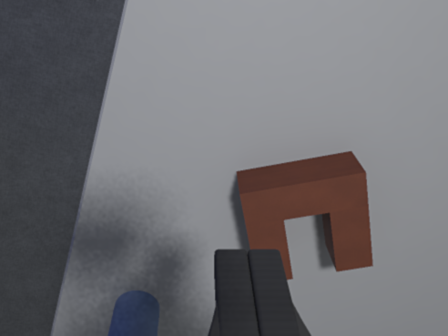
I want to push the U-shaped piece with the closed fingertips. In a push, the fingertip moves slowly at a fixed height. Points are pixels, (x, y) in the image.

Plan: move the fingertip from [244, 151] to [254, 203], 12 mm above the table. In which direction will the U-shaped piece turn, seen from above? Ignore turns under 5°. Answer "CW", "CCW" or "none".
CCW

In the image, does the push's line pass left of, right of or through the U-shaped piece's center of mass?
Left of it

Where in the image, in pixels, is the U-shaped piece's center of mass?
[303, 213]

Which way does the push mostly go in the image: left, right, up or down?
down
